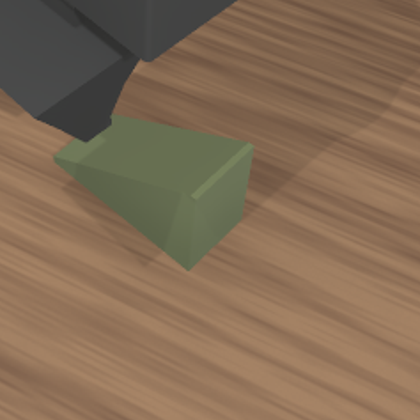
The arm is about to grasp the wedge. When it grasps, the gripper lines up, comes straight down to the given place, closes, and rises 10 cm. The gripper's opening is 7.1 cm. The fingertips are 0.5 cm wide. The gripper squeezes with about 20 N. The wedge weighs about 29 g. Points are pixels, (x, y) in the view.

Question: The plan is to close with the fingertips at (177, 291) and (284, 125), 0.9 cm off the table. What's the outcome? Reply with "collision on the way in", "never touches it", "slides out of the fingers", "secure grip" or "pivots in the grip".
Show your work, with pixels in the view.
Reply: Way in: clear.
The fingers overlap it by 3.0 cm from their tips.
Width at the pads: 2.4 cm
Once gripped, the pads press on it about 10° from head-on.
Weight: about 29 g
Center of mass: (166, 181), 2.1 cm horizontally from the middle of where it's gripped
The pads can hold that.
Answer: secure grip
